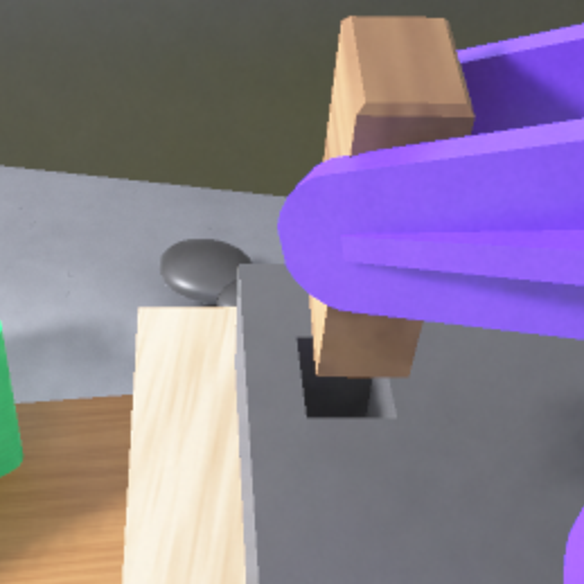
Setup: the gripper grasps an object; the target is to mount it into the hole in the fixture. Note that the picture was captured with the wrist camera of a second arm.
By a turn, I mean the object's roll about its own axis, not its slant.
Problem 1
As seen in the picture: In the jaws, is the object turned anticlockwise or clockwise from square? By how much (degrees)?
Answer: 29° anticlockwise
